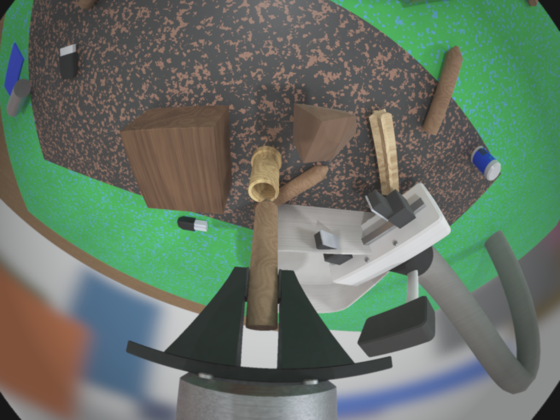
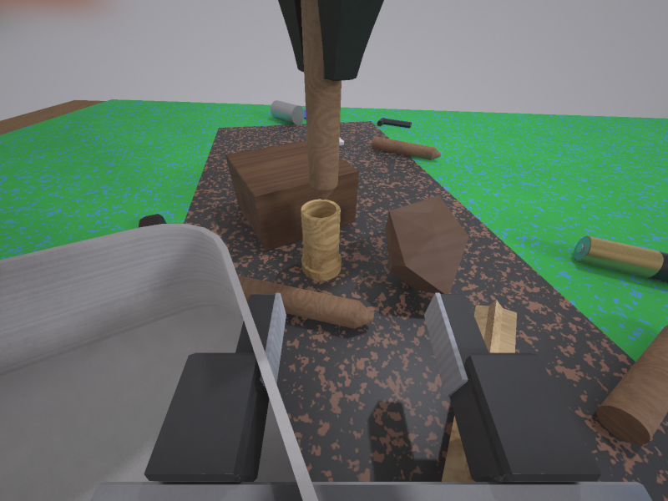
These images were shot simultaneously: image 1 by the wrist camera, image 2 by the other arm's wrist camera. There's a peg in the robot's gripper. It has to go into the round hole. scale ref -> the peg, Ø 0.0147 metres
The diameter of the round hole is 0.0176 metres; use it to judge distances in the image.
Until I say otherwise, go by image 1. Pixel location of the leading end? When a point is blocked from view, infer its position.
(267,200)
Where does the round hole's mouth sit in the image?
(263,192)
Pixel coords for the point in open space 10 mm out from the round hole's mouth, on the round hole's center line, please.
(262,201)
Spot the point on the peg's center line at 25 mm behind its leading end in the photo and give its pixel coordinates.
(265,228)
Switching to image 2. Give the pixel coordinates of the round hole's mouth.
(320,209)
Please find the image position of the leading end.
(323,198)
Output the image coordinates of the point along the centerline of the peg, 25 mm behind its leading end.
(323,151)
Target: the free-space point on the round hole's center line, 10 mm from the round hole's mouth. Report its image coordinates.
(320,192)
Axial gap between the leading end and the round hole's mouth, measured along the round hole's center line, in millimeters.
8.3 mm
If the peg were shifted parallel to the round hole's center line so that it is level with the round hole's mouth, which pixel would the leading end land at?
(323,211)
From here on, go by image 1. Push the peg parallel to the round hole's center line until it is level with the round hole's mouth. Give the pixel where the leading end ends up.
(267,192)
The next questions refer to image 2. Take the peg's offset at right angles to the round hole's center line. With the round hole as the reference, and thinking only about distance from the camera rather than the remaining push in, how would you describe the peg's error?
Closer to the camera than the target
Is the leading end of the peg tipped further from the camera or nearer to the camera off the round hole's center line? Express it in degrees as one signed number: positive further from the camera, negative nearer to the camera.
1
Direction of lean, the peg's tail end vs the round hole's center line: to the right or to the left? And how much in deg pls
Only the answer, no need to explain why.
0°
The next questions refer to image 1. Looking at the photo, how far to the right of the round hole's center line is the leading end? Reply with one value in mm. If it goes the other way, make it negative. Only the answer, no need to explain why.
3.1
